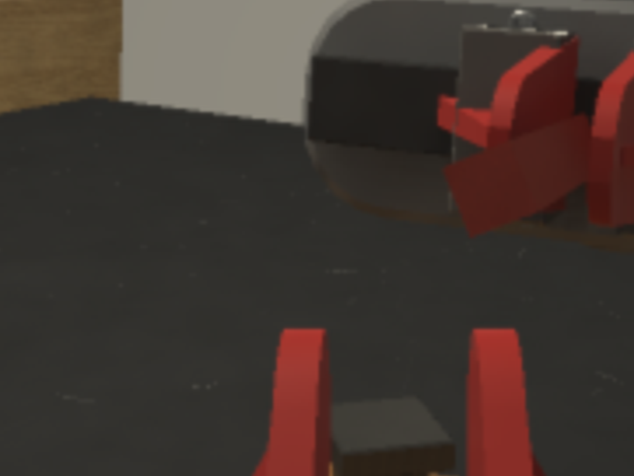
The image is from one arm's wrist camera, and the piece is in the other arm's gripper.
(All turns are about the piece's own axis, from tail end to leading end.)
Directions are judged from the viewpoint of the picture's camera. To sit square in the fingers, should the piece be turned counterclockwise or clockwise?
clockwise
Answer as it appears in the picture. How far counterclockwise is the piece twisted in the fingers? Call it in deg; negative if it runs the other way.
27
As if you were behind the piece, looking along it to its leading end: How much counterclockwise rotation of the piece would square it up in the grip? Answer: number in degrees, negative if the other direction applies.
27
